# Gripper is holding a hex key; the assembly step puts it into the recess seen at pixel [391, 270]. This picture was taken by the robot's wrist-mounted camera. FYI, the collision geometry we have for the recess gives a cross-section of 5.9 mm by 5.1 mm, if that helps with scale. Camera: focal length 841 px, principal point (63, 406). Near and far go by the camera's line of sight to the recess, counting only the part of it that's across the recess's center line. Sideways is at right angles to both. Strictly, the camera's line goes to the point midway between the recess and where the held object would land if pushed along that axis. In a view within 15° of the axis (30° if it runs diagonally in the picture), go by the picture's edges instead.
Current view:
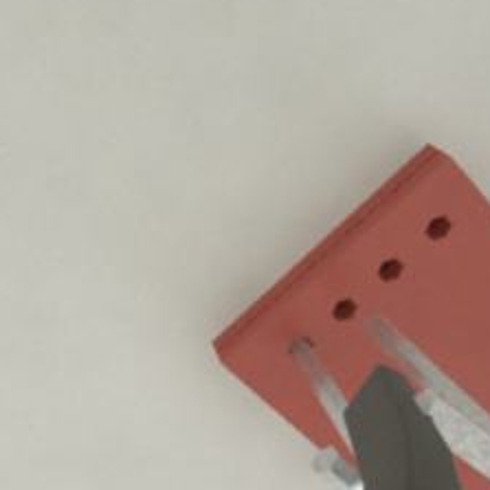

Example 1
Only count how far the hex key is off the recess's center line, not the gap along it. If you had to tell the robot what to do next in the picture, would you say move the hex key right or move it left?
I'd say move it right.
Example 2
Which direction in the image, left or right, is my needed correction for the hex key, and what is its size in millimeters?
Right, 10 mm
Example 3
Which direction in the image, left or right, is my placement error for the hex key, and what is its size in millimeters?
Left, 10 mm
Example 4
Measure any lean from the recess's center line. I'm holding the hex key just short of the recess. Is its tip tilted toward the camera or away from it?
Away from the camera.
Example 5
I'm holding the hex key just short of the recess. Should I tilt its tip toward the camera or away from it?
Toward the camera.
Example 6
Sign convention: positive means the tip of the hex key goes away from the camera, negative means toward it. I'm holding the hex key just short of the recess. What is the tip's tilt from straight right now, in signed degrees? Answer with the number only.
6.5
